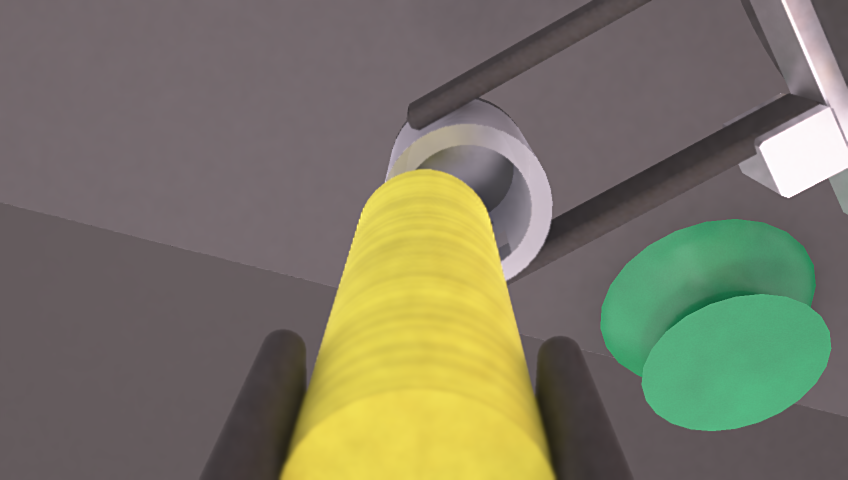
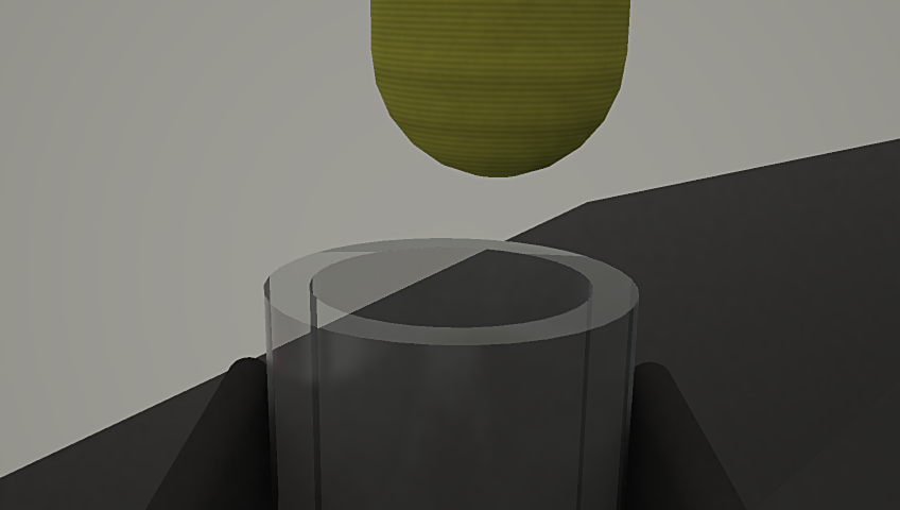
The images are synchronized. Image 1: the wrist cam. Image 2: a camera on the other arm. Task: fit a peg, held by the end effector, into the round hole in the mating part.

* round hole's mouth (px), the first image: [466, 209]
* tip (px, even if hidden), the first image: [425, 220]
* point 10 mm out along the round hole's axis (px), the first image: [468, 220]
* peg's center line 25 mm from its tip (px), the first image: [424, 252]
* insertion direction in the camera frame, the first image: [0.00, -0.28, 0.96]
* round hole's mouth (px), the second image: [451, 281]
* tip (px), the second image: [495, 173]
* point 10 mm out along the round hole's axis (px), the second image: [452, 189]
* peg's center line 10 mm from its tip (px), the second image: [497, 83]
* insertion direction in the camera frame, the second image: [-0.02, 0.96, 0.27]
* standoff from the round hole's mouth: 10.4 mm
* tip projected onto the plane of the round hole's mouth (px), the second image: [492, 262]
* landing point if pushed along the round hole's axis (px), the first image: [425, 209]
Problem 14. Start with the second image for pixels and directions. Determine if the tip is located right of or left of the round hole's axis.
right
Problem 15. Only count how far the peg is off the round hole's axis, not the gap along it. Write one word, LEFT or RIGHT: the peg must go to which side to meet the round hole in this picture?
LEFT
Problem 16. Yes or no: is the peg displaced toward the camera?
No
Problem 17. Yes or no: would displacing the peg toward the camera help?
Yes
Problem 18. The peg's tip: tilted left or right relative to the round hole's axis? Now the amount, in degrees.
0°
